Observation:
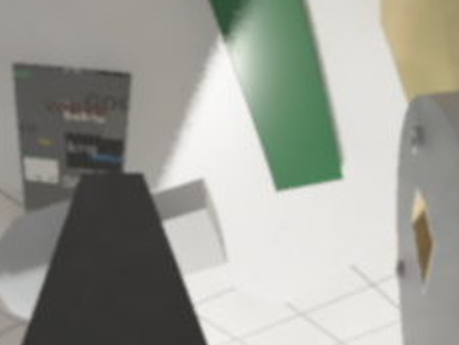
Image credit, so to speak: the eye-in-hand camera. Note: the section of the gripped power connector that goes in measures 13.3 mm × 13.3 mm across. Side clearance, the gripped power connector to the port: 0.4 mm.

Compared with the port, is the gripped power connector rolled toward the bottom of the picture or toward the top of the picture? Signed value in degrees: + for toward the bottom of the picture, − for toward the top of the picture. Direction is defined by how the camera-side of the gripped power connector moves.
-14.2
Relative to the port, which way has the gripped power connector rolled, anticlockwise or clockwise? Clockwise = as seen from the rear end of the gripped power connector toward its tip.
Anticlockwise
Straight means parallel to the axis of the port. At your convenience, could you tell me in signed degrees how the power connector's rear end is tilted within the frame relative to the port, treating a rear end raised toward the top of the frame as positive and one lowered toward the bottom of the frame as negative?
-12.2°
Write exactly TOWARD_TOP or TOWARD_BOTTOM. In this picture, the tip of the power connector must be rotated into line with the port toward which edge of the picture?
TOWARD_BOTTOM
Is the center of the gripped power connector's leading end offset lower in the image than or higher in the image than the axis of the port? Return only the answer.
Higher
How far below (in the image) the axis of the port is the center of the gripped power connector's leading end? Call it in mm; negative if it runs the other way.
-7.6
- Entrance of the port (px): [421, 236]
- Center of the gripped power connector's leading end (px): [214, 215]
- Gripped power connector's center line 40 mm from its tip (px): [23, 272]
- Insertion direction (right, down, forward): [0.96, -0.09, -0.27]
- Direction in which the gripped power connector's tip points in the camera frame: [0.92, -0.30, -0.24]
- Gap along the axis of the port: 38.9 mm
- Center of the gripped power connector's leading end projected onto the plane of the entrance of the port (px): [419, 195]
